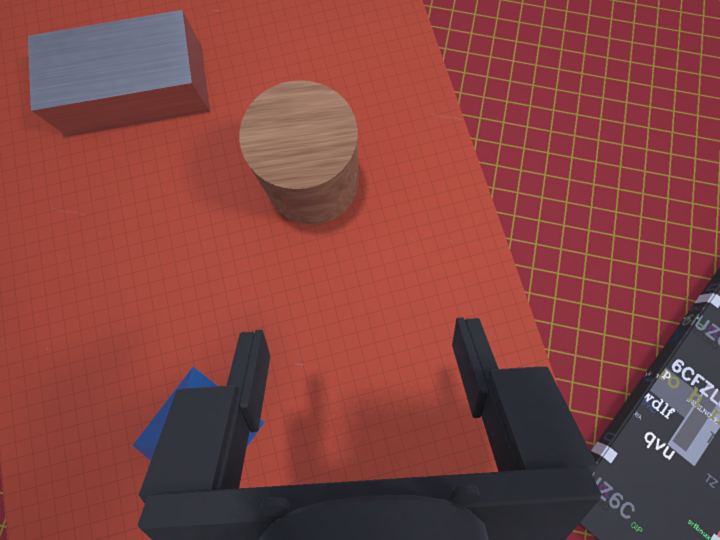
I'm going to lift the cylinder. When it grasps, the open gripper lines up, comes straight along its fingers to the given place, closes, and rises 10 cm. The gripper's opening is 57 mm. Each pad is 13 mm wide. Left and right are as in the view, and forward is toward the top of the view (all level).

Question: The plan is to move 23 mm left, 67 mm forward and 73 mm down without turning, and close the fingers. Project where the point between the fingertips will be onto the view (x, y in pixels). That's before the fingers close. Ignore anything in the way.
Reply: (316, 209)

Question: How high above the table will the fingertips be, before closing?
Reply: 27 mm

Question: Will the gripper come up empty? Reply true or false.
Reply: true

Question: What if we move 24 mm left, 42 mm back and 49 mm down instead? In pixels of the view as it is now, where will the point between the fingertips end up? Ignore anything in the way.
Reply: (302, 442)

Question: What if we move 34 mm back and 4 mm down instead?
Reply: (360, 451)

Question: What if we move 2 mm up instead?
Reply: (360, 336)

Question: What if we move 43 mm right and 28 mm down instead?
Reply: (475, 338)

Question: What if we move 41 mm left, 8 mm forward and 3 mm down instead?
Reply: (231, 311)

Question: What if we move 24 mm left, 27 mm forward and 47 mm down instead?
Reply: (305, 276)

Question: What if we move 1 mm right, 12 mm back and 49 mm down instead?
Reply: (364, 368)

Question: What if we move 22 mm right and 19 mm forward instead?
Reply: (430, 275)
